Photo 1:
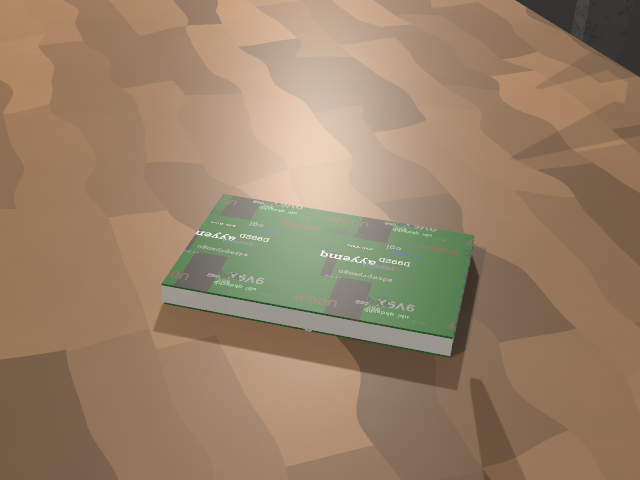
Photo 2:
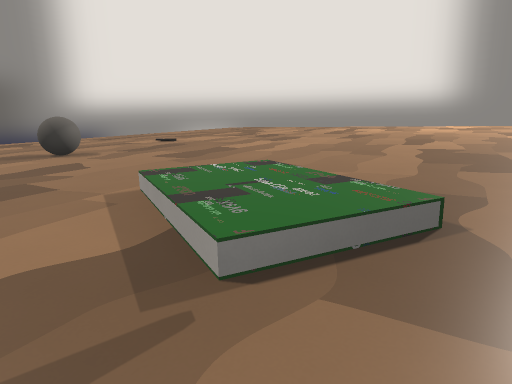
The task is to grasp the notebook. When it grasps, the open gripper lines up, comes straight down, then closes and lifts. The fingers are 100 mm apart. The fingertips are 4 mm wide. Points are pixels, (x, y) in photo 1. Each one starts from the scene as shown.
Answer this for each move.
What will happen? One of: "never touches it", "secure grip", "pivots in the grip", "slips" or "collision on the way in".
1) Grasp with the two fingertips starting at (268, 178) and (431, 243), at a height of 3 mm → collision on the way in
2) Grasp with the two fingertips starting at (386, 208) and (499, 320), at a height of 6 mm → slips
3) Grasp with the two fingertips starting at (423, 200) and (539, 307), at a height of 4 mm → slips
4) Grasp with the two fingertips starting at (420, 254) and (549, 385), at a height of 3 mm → collision on the way in
